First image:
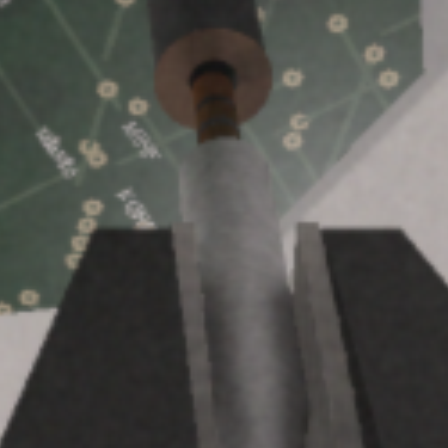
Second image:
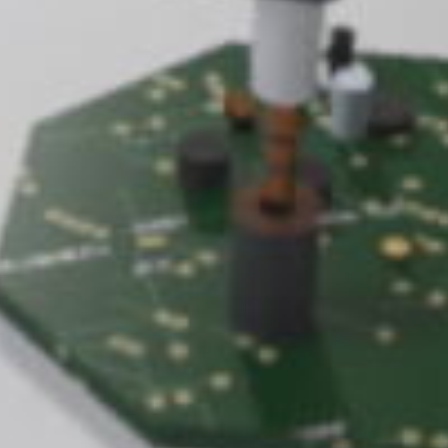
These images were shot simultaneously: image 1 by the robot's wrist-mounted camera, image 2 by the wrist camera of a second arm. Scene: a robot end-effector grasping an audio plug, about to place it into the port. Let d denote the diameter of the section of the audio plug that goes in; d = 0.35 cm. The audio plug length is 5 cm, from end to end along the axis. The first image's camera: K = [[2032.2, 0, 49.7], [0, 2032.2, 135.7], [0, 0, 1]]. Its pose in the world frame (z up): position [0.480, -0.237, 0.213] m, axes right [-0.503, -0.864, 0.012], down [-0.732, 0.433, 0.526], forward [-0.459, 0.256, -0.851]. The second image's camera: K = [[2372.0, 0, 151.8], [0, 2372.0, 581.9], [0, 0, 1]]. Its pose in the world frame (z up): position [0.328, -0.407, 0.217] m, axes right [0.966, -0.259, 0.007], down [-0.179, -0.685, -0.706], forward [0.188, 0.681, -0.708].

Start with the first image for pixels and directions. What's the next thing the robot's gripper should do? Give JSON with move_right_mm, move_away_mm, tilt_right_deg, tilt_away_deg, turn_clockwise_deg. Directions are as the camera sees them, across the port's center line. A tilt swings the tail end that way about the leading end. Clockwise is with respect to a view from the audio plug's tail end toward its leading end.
{"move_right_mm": 0.2, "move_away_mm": 0.2, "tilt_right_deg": 1, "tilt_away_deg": 0, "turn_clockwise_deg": 0}
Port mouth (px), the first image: (213, 80)
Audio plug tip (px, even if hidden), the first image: (212, 87)
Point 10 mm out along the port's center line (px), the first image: (223, 142)
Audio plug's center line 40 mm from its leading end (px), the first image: (252, 384)
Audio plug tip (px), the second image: (278, 196)
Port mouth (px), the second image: (276, 206)
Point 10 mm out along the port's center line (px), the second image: (281, 129)
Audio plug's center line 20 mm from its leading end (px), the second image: (288, 35)
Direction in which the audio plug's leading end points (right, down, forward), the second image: [-0.01, 0.71, 0.70]
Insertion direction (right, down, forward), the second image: [-0.01, 0.71, 0.71]
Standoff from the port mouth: 1 mm
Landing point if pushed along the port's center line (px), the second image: (278, 206)
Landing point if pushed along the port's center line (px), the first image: (211, 79)
